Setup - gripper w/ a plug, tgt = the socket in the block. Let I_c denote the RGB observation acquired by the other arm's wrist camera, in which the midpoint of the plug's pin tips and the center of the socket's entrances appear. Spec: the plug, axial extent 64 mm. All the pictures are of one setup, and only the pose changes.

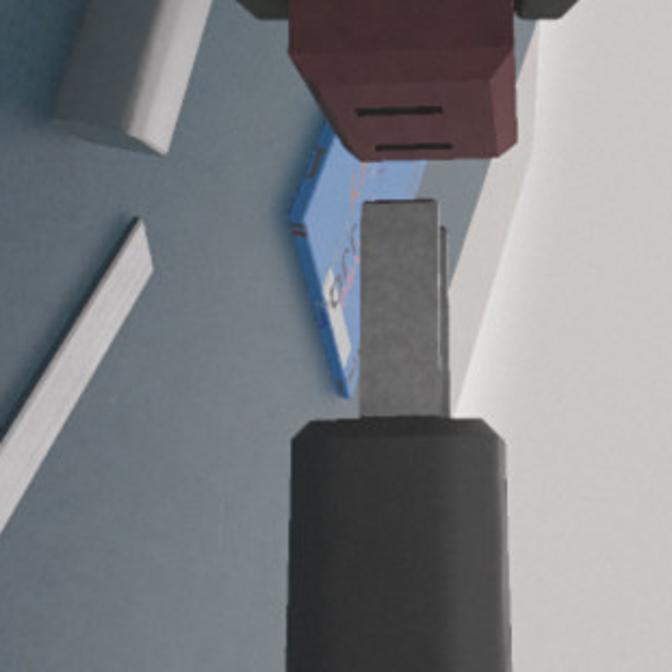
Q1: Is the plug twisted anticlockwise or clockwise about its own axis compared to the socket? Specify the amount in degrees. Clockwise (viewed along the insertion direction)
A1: 0°

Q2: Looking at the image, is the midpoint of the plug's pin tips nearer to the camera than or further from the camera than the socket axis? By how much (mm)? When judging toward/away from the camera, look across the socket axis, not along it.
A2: 0.0 mm

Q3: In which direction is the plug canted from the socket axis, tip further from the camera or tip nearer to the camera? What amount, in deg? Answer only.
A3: 0°

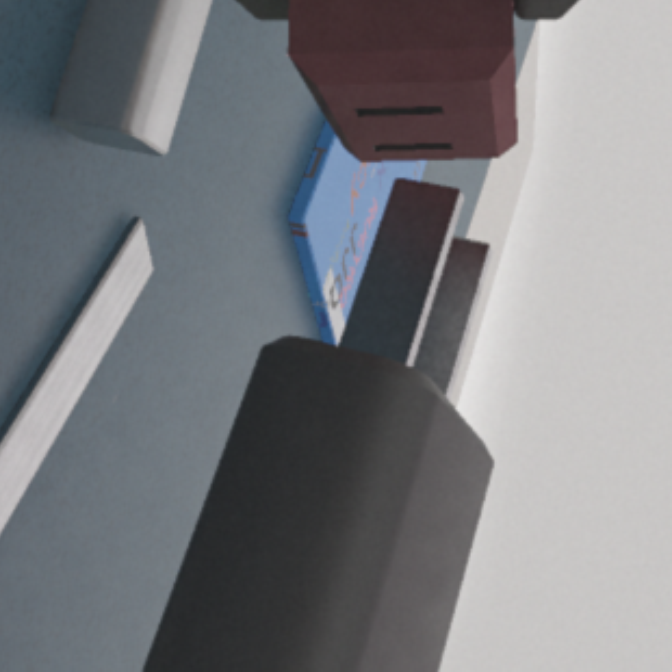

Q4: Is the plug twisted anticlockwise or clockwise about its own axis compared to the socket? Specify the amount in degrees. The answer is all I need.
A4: 12° anticlockwise

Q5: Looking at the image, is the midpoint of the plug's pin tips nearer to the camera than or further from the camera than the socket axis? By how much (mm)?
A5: 7.3 mm further

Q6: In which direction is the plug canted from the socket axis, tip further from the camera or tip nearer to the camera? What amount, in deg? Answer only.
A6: 9° further

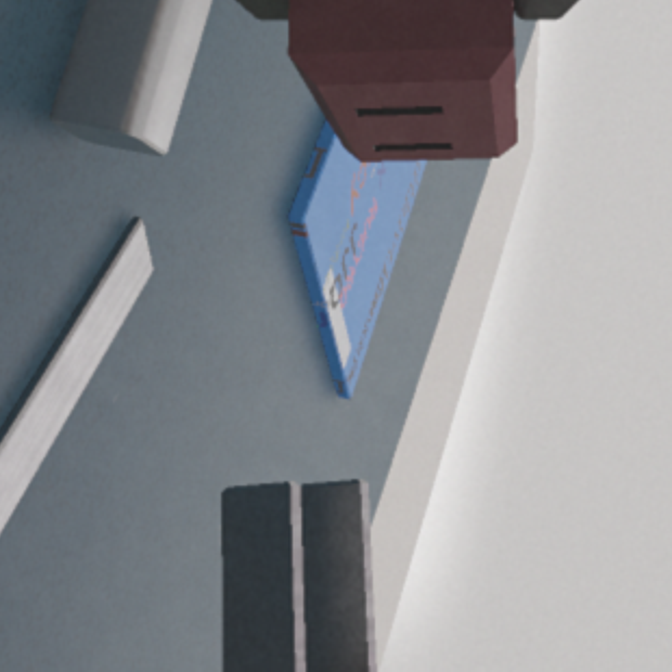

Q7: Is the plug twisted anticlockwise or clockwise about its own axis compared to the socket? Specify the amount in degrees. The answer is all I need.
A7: 18° anticlockwise

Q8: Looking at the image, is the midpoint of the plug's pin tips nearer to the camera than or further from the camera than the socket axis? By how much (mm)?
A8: 4.7 mm further

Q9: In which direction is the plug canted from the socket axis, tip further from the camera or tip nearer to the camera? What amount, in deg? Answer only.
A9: 2° further

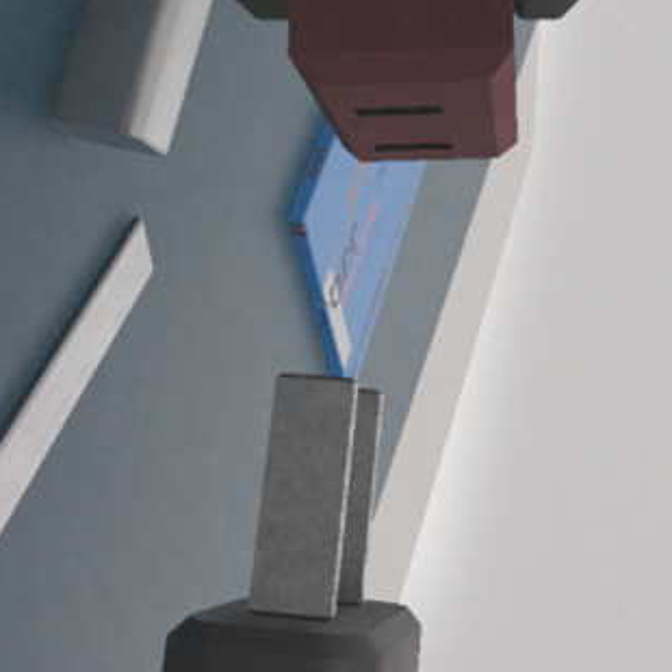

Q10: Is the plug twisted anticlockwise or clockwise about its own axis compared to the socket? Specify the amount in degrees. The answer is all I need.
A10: 3° anticlockwise

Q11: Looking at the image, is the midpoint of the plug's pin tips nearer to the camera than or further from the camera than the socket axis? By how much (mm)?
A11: 0.4 mm further

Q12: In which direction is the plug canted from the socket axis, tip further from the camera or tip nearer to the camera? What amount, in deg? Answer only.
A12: 0°

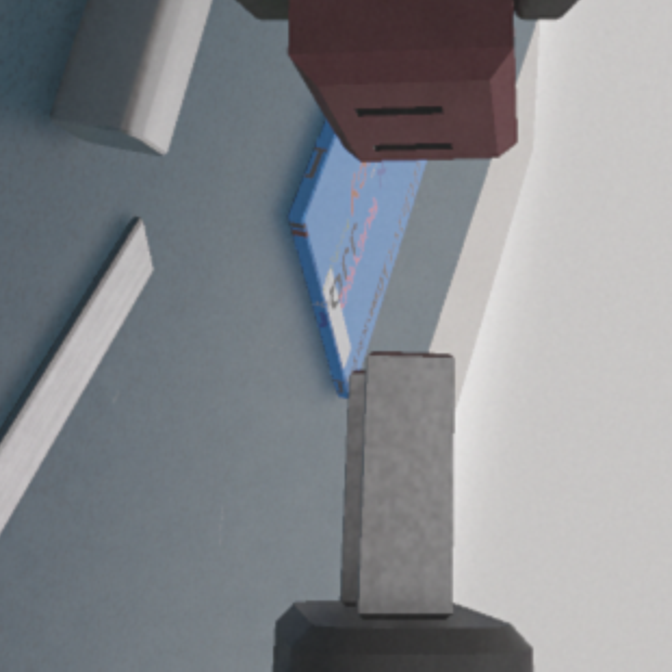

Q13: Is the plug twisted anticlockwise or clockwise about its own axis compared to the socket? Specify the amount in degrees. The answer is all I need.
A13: 13° clockwise

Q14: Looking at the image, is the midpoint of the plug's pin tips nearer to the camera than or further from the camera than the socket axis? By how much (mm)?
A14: 9.2 mm nearer

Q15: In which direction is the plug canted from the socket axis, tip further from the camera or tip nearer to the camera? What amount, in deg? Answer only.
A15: 2° further

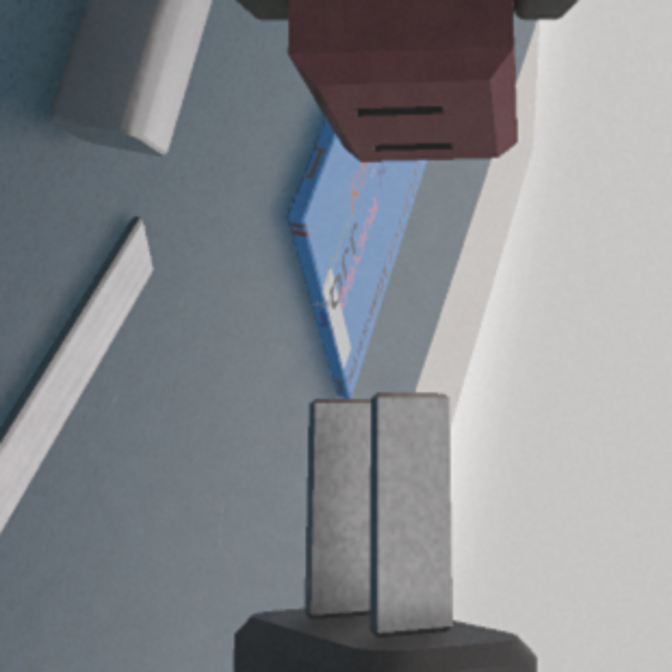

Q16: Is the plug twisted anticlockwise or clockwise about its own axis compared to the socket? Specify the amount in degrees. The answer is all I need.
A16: 32° clockwise

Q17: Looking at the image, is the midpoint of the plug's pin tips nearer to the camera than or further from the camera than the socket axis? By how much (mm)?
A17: 1.1 mm further

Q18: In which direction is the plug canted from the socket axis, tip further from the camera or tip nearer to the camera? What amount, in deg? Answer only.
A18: 1° nearer

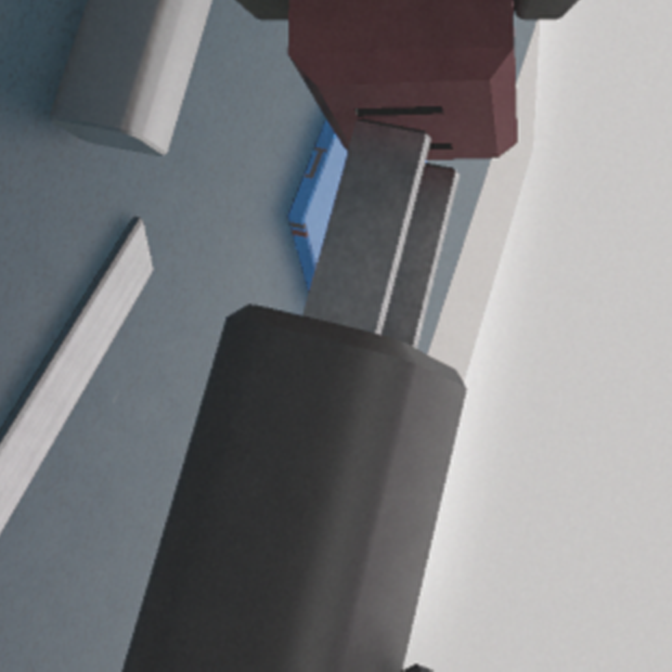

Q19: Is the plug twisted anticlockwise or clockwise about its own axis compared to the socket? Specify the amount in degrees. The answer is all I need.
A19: 8° anticlockwise

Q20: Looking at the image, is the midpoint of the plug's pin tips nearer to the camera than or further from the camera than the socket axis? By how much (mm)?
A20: 0.2 mm further

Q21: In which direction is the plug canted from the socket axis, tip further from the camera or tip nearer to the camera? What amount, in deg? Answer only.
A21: 2° nearer

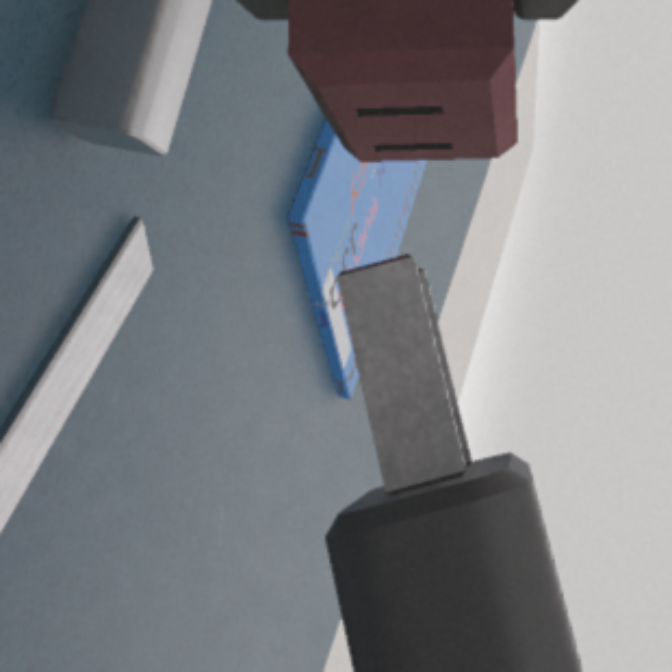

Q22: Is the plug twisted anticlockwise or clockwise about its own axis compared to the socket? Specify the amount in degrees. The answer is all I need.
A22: 0°

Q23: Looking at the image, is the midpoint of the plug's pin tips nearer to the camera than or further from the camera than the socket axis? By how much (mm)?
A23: 0.8 mm nearer

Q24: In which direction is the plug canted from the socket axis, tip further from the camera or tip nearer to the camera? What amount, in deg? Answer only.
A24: 2° nearer
